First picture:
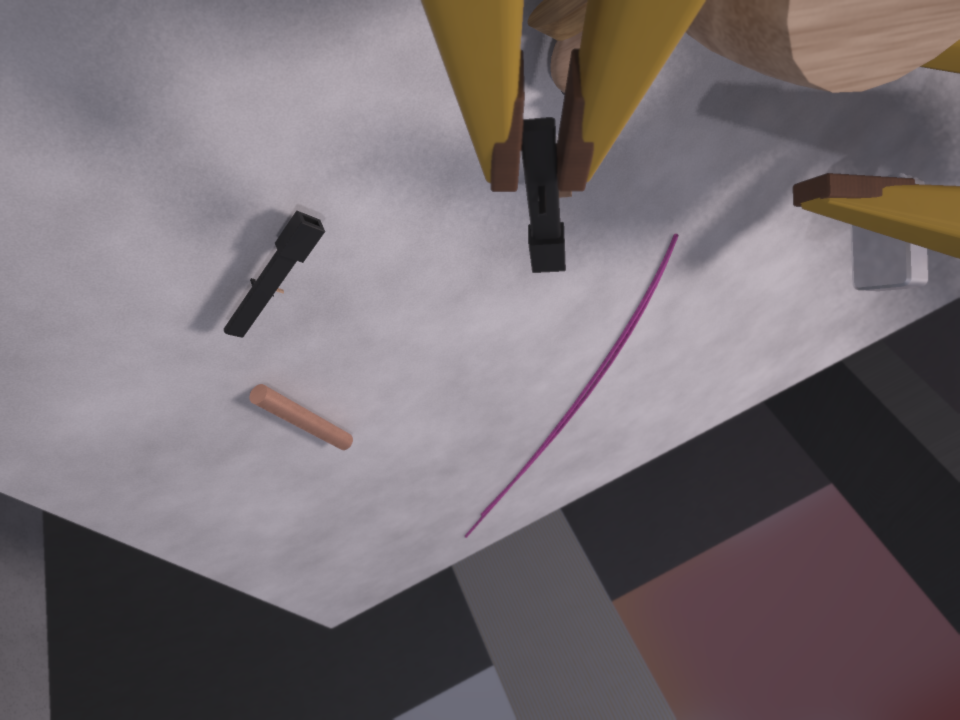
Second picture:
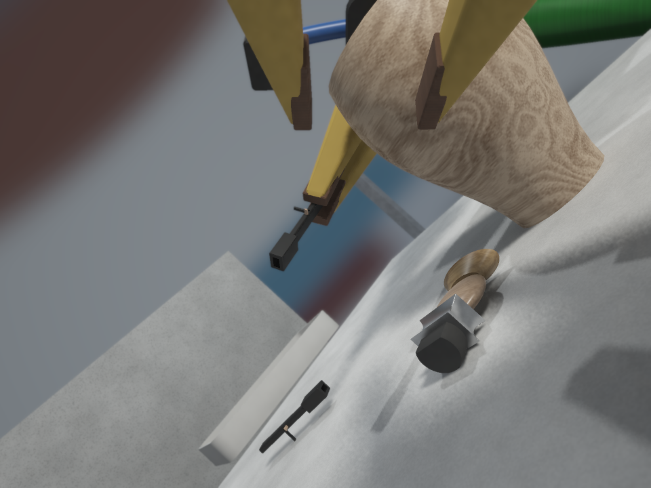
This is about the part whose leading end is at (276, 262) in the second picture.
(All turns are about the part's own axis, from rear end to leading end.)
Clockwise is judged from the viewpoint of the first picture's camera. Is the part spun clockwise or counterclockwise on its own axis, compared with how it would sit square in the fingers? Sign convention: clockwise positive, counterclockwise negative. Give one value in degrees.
1
